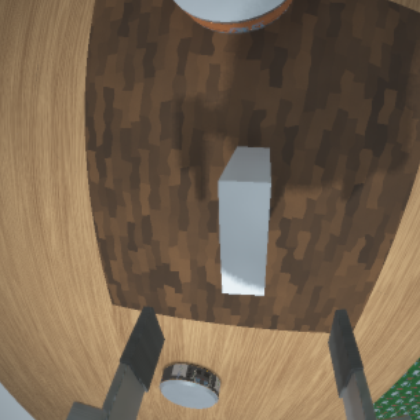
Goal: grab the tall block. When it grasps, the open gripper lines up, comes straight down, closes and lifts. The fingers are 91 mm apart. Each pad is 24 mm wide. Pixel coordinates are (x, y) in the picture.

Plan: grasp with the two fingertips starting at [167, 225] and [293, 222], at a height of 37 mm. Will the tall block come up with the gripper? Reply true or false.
true
